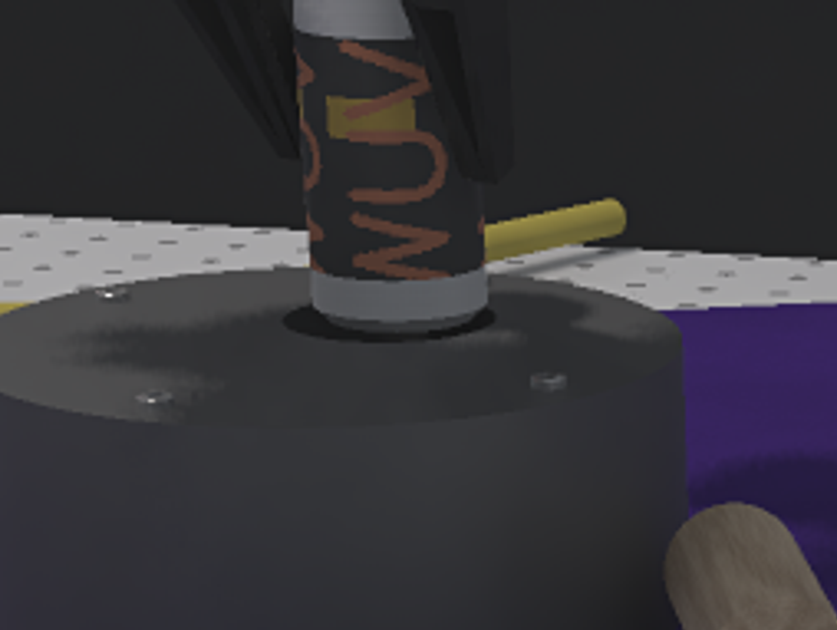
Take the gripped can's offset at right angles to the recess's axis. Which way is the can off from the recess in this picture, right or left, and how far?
Right, 1.6 mm
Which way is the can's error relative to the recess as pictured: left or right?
Right
